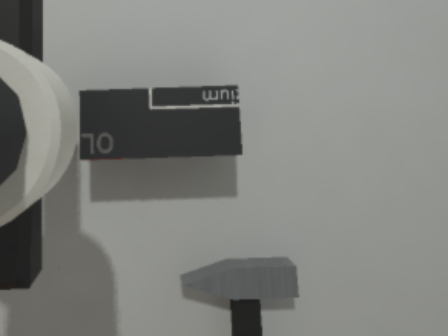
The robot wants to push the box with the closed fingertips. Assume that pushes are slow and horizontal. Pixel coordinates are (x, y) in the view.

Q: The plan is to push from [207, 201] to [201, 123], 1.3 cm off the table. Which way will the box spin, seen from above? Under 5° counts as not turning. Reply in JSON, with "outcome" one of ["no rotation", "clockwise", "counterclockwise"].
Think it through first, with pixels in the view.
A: In the view, it goes mostly up.
The center of mass is at [158, 122].
The push's line passes right of the center of mass.
Pushing up, right of the center of mass, turns it counterclockwise.
Answer: {"outcome": "counterclockwise"}
